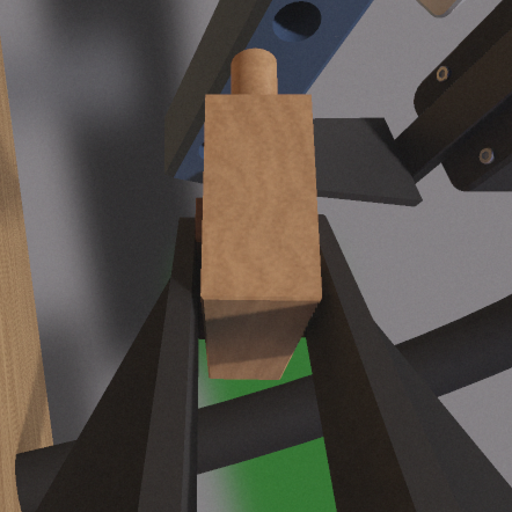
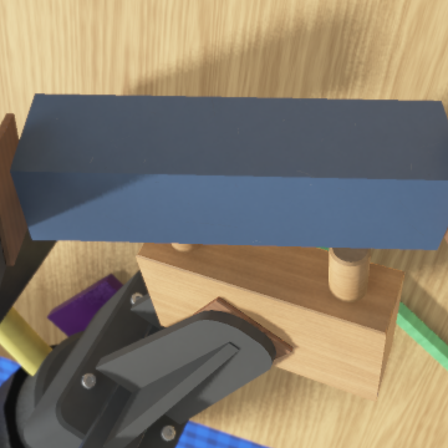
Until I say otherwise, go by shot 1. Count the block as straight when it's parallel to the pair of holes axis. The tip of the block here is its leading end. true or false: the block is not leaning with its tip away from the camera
true
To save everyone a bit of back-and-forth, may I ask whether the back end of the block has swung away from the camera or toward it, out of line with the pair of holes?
Away
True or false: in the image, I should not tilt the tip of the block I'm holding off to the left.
False
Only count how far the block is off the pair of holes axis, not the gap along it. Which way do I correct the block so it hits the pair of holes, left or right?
right
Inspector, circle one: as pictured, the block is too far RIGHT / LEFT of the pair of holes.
Left
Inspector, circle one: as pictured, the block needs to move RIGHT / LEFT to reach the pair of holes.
Right
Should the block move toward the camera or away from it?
toward
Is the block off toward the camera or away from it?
away
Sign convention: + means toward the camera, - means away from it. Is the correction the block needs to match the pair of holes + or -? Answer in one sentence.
The correction is +.
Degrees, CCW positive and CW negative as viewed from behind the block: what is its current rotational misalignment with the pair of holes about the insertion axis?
23°
